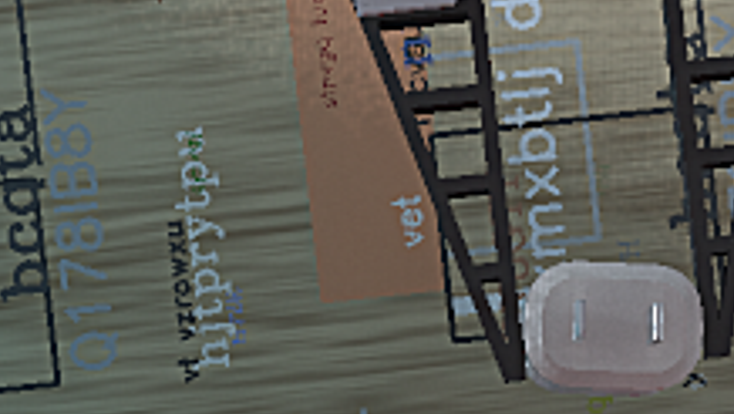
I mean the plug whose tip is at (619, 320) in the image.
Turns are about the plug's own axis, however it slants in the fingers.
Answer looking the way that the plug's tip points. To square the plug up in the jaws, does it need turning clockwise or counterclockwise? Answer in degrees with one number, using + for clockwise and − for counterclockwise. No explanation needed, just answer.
9
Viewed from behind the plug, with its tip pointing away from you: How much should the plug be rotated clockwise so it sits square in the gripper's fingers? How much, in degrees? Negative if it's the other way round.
9
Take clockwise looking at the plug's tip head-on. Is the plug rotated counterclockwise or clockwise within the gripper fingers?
clockwise
